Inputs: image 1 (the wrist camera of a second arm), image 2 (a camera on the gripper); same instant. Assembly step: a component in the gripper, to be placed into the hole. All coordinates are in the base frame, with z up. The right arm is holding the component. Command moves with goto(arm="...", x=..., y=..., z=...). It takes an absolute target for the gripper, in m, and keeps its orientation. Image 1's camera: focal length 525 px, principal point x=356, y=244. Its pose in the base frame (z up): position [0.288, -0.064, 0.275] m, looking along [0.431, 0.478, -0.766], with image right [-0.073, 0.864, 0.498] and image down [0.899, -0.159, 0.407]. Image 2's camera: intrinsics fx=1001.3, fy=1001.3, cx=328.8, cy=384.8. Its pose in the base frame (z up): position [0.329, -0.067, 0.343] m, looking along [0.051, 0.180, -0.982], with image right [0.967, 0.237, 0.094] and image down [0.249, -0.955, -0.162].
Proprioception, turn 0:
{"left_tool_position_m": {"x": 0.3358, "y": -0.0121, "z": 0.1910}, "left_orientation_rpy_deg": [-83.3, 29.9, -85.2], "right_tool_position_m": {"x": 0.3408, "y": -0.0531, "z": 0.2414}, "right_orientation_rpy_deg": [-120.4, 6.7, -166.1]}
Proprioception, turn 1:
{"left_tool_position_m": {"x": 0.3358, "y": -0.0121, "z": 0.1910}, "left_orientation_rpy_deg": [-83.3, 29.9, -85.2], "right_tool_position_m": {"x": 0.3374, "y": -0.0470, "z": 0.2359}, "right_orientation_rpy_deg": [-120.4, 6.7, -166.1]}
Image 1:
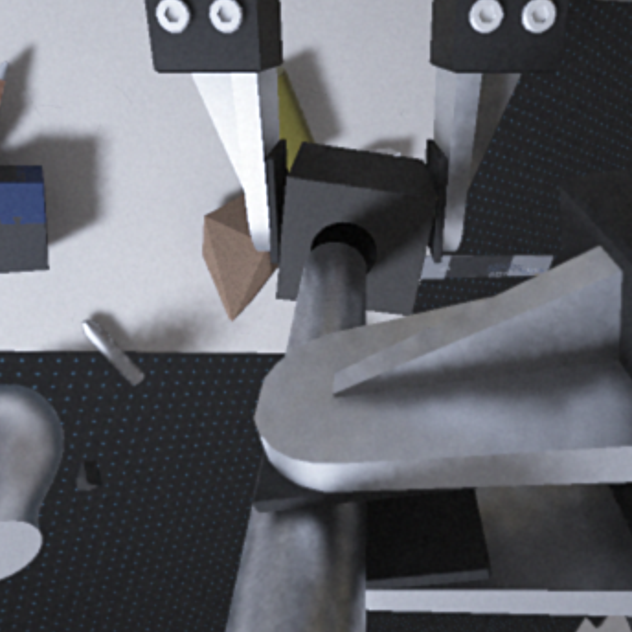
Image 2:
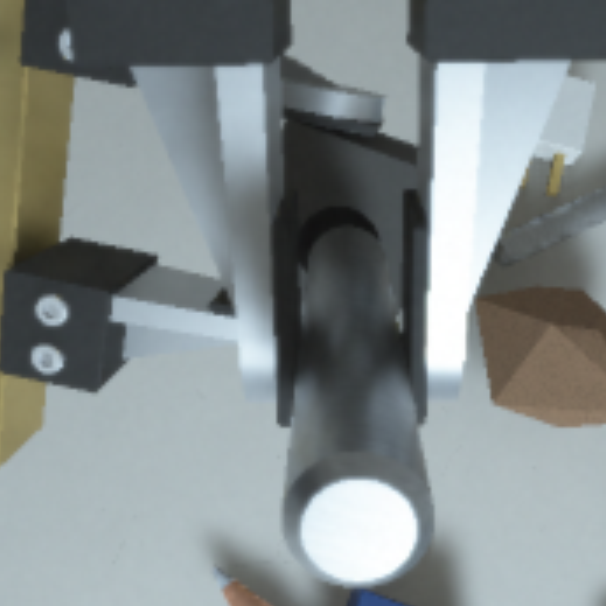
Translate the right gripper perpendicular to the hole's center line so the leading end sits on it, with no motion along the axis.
goto(arm="right", x=0.3356, y=-0.0459, z=0.2365)

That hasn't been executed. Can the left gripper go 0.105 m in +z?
goto(arm="left", x=0.3358, y=-0.0121, z=0.2960)

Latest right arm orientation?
[-120.4, 6.7, -166.1]
